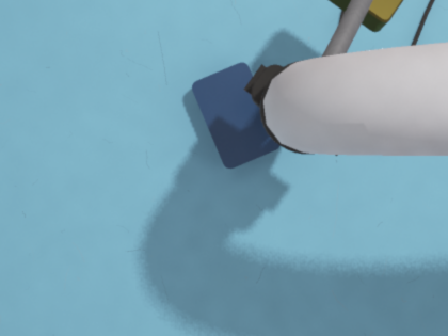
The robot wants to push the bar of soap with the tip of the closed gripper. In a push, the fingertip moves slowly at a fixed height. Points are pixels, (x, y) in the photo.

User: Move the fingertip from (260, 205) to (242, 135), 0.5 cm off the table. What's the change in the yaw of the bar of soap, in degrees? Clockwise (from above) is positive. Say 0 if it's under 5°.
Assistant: 0

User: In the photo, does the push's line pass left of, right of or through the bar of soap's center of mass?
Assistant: Through it

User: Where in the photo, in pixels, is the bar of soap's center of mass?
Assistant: (236, 115)
